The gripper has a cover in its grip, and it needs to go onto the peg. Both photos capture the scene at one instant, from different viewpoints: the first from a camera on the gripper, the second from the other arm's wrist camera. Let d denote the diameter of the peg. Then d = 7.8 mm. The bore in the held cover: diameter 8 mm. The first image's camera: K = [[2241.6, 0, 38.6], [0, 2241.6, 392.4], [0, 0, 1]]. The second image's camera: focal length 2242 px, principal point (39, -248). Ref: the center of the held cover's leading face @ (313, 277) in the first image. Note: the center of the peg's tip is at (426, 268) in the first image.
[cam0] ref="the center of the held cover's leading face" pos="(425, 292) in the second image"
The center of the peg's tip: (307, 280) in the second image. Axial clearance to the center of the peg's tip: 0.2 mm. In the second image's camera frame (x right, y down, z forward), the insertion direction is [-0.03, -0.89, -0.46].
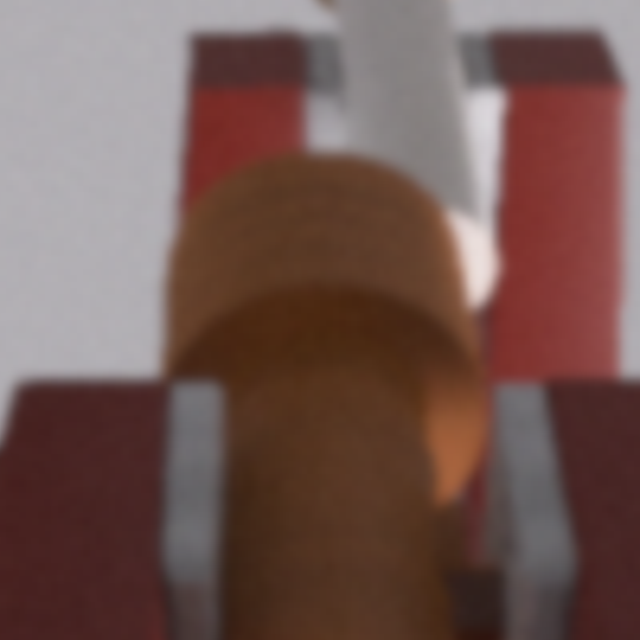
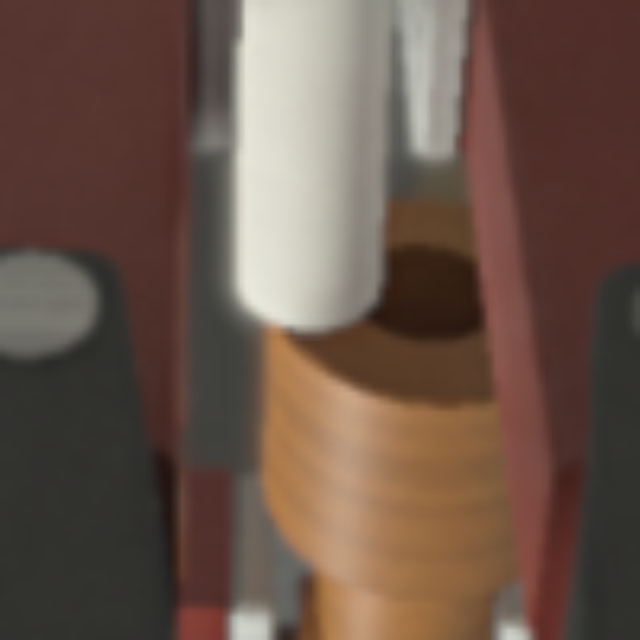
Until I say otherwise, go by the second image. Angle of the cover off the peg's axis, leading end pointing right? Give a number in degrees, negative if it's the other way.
0
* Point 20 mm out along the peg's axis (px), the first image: (454, 482)
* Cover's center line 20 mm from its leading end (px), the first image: (326, 493)
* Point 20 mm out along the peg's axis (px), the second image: (299, 547)
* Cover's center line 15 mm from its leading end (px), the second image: (411, 498)
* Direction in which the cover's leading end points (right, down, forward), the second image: [-0.02, -0.89, -0.45]
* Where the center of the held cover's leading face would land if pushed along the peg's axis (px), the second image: (425, 288)
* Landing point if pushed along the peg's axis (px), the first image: (313, 275)
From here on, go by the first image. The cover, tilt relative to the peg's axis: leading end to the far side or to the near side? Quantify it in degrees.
0°
